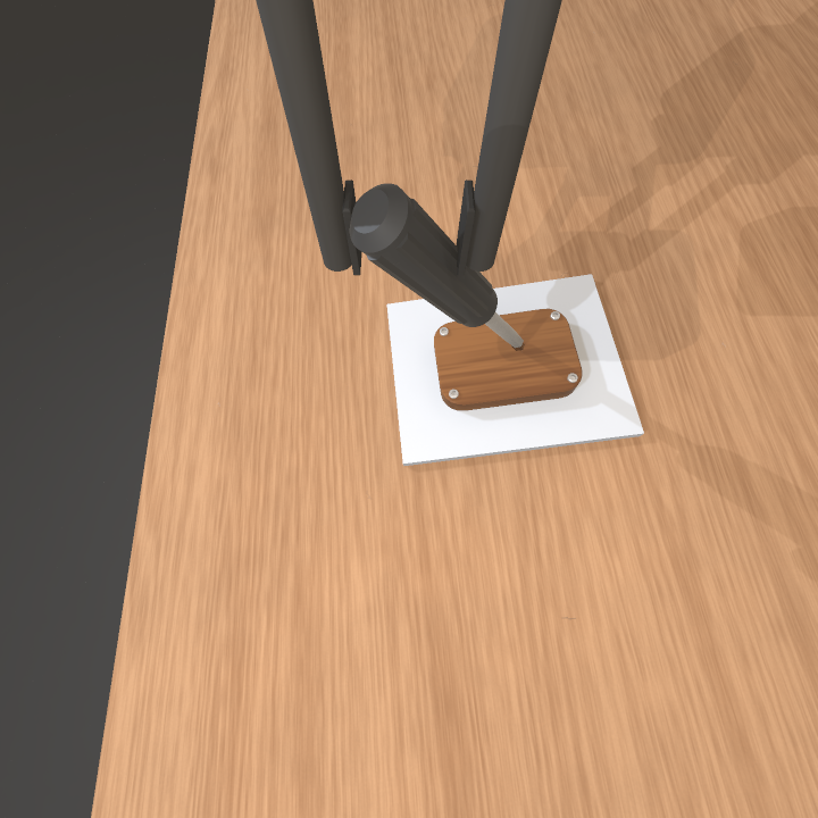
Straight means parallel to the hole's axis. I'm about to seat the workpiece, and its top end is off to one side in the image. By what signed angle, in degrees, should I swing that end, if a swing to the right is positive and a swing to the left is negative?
18.7°
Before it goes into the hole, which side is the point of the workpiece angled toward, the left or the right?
It's angled toward the right.
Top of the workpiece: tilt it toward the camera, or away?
Away
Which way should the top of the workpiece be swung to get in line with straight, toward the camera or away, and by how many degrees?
Away from the camera, 20.9°
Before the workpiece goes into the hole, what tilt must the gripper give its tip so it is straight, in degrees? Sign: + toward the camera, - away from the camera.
+20.9°
